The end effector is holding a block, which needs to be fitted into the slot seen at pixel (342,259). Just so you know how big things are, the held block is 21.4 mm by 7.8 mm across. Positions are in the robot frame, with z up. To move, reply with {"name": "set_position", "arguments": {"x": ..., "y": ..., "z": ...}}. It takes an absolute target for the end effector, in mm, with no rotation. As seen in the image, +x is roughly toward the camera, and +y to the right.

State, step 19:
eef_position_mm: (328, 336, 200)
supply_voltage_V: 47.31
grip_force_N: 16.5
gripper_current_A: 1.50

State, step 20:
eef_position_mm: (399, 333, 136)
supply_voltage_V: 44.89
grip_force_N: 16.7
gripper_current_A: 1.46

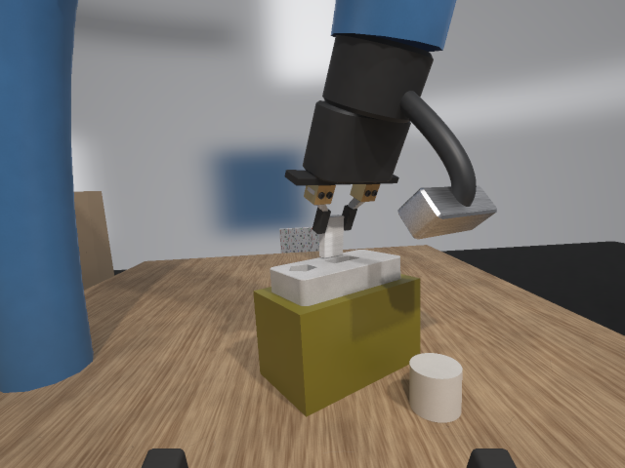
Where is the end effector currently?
(399, 333, 136)
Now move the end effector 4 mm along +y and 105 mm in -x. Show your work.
Now at (399, 333, 136)
Move by (-105, 4, 0)
x: 399 - 105 = 294
y: 333 + 4 = 337
z: 136 + 0 = 136
Answer: {"name": "set_position", "arguments": {"x": 294, "y": 337, "z": 136}}
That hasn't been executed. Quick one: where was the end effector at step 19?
(328, 336, 200)
